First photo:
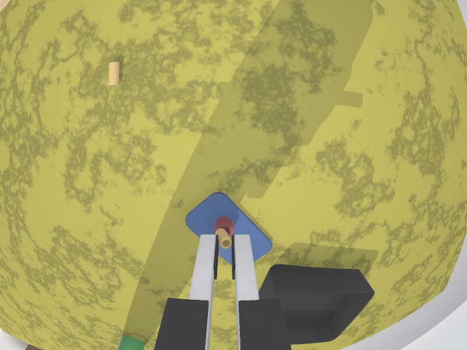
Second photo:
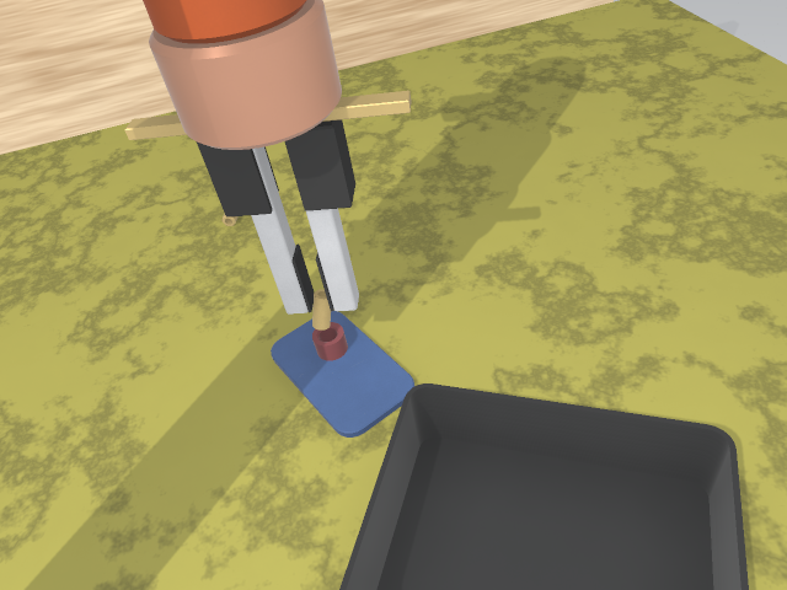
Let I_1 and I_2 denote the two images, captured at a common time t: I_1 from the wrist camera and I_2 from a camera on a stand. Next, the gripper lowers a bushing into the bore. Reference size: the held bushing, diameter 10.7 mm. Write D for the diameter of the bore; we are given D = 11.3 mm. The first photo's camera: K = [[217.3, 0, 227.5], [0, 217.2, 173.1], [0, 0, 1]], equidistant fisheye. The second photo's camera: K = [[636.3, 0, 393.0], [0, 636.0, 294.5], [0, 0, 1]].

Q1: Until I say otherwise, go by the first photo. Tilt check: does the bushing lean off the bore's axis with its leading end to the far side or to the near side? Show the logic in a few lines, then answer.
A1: Leading end at [220, 233]
20 mm back along its center line: [225, 242]
If it were straight, that would be at [220, 246]
The difference has a component of 3.7 px to the near side
At about 0.94 px/mm, that's 3.7 / 0.94 = 3.9 mm
Its rear end leans asin(3.9 / 20) = 11° that way, so its leading end points to the far side
Answer: far side

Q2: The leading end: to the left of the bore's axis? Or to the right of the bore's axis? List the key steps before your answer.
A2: Leading end at [220, 233], bore at [224, 232]
Gap along the axis ≈ 6.0 mm
Pushed straight in, it lands at [220, 230]
Its miss has a component of 3.3 px left
Scale that way ≈ 1.05 px/mm
Offset = 3.3 / 1.05 = 3.1 mm
Answer: left

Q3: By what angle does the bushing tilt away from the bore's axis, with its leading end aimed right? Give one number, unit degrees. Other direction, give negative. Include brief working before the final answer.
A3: Leading end at [220, 233]
20 mm back along its center line: [225, 242]
If it were straight, that would be at [220, 246]
The difference has a component of 5.4 px right
At about 1.18 px/mm, that's 5.4 / 1.18 = 4.6 mm
Its rear end leans asin(4.6 / 20) = 13° that way, so its leading end points left
Answer: -13

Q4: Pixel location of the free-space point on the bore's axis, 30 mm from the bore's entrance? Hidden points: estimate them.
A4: [223, 251]

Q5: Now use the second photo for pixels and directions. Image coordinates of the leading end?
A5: [321, 324]

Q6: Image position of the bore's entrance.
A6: [327, 333]

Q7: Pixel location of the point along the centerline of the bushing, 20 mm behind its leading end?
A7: [322, 297]

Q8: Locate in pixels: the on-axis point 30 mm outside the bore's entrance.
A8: [316, 298]

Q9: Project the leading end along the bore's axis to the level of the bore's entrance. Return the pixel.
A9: [323, 331]
